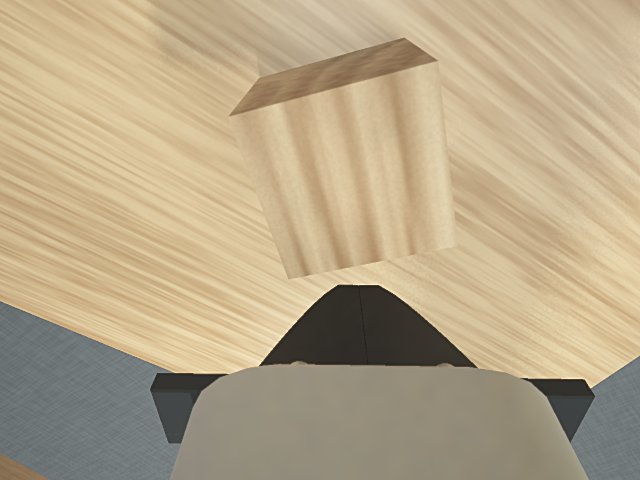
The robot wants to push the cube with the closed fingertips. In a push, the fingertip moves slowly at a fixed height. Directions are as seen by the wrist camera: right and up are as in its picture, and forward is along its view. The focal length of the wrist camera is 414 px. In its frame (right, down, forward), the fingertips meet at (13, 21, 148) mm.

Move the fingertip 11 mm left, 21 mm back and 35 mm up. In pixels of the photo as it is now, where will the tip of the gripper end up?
(327, 195)

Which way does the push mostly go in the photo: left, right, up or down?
up

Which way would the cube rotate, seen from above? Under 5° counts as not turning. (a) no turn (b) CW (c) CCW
b
